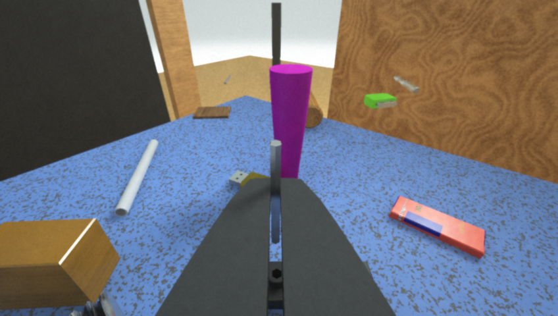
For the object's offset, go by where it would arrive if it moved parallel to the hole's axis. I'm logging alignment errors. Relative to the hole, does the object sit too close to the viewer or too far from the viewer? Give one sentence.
It sits too far from the viewer.
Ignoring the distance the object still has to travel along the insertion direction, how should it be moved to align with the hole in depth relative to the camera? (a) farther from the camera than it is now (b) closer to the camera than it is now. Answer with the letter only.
b
